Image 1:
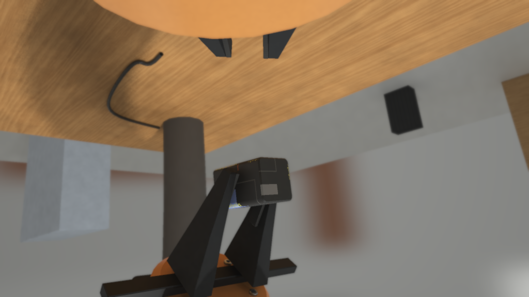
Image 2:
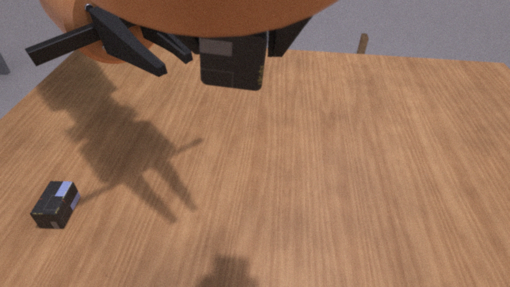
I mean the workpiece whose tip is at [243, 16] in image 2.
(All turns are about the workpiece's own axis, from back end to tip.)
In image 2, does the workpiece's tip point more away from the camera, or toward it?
away
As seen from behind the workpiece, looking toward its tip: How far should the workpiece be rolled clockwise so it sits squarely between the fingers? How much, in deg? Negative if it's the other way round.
-4
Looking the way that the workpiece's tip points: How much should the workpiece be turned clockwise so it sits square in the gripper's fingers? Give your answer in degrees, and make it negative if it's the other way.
-4
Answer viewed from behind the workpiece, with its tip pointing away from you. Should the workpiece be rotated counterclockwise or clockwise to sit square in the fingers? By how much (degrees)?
counterclockwise, 4°
